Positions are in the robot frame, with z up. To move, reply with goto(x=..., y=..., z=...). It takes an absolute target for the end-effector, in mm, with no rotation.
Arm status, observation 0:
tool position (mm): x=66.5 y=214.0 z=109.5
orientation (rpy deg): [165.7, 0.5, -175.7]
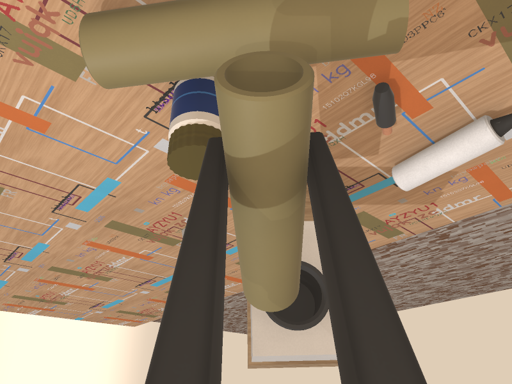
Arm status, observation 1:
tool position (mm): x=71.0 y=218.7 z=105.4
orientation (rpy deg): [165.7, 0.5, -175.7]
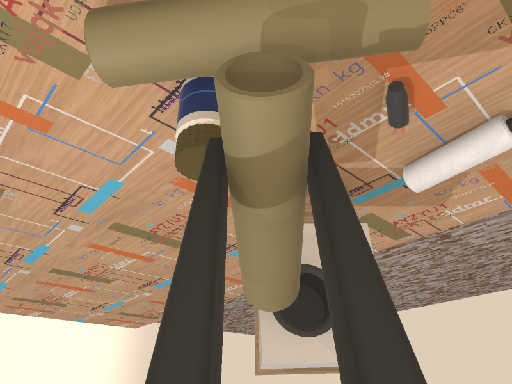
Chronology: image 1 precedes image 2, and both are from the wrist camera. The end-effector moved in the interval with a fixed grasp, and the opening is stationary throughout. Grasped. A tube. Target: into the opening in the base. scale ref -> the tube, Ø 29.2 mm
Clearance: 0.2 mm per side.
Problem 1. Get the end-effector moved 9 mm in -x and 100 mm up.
goto(x=62.0, y=218.7, z=205.4)

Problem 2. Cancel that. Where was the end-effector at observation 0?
x=66.5 y=214.0 z=109.5

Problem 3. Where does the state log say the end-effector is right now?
x=71.0 y=218.7 z=105.4
